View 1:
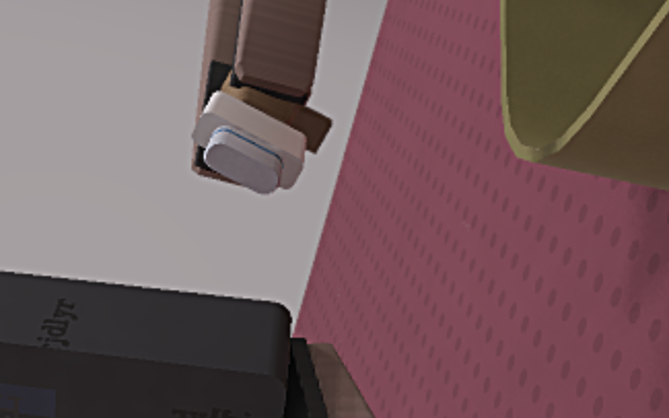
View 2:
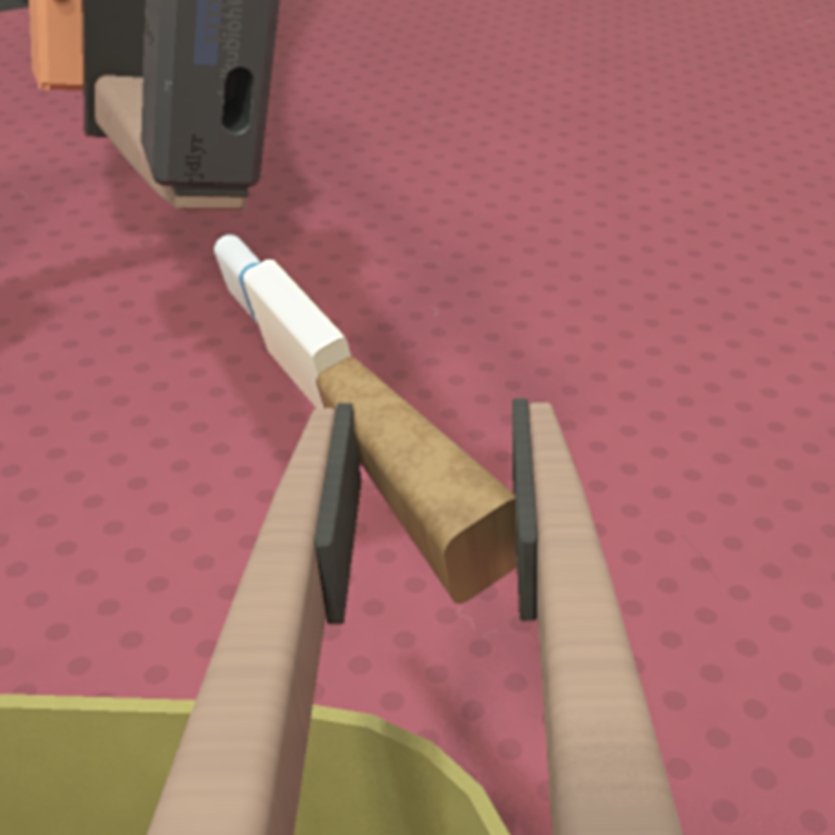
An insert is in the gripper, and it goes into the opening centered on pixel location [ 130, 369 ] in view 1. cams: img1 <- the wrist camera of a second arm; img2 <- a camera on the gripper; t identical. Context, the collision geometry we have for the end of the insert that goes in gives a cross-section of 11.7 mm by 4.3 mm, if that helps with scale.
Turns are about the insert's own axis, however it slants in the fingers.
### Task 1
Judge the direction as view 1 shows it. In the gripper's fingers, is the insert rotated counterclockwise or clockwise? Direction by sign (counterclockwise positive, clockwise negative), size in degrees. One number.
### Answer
-4
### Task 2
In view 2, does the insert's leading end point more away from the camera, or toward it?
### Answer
Away
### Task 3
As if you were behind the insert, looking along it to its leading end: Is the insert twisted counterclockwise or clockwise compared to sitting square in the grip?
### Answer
Counterclockwise
